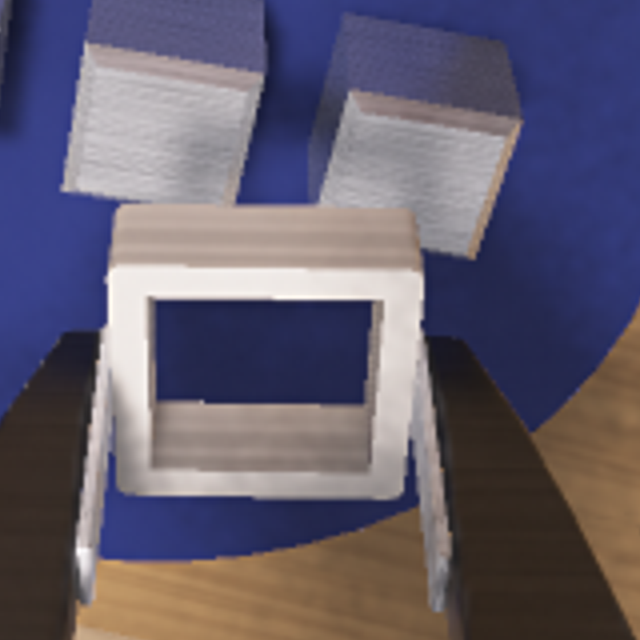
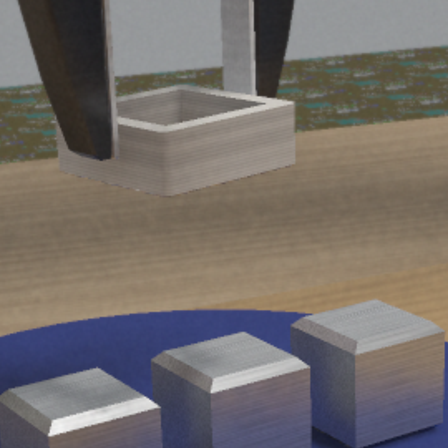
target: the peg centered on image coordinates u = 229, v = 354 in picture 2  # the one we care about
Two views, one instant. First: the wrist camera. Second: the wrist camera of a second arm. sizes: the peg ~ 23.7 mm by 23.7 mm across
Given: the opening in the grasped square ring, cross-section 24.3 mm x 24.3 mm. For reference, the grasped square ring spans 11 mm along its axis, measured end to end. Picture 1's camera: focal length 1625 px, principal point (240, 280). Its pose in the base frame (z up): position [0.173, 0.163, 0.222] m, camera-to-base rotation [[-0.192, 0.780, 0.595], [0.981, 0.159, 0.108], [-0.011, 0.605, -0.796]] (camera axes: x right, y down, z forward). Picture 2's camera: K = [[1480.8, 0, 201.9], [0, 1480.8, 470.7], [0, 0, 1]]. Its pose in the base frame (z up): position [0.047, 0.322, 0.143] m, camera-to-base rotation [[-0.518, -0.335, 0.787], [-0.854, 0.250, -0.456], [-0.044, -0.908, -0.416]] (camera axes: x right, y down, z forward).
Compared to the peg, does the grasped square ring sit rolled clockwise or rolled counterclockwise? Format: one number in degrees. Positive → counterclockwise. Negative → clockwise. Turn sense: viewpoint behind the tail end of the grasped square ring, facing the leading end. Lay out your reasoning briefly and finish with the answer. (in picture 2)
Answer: Across its leading end, its midline runs from (109, 184) to (240, 152)
Matched to the peg, that would run from (100, 182) to (249, 154)
So it's rolled about 10° counterclockwise
Answer: 10

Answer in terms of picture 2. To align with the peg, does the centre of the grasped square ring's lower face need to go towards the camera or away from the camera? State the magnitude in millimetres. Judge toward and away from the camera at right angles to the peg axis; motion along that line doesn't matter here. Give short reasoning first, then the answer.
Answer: Picture 2: leading end at (176, 168), peg at (229, 354)
Picture 1: leading end at (262, 322), peg at (159, 142)
Let g be the gap along the axis, d the offset away from picture 2's camera, and s the offset to the right in picture 2
s ≈ -8.5 mm
In picture 2 it looks 34.8 mm out along the axis: 0.94 g + 0.34 d + 0.01 s = 34.8
In picture 1 it looks 13.2 mm across the axis (right is positive): -0.58 d - 0.81 s = 13.2
Solving: g = 41.0 mm, d = -10.9 mm
Answer: 10.9 mm away

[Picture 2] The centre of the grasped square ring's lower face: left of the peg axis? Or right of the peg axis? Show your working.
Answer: Leading end at (176, 168), peg at (229, 354)
Gap along the axis ≈ 41.1 mm
Pushed straight on, it lands at (187, 375)
Its miss has a component of 42.5 px left
Scale that way ≈ 4.99 px/mm
Offset = 42.5 / 4.99 = 8.5 mm
Answer: Left
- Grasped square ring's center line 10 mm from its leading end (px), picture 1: (262, 381)
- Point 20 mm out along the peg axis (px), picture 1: (151, 229)
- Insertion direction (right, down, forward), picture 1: [0.01, -0.61, 0.80]
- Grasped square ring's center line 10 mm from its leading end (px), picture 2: (174, 113)
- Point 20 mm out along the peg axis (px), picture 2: (225, 259)
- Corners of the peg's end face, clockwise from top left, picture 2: (163, 351), (243, 331), (296, 357), (213, 378)
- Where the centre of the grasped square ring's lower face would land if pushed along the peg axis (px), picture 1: (262, 127)
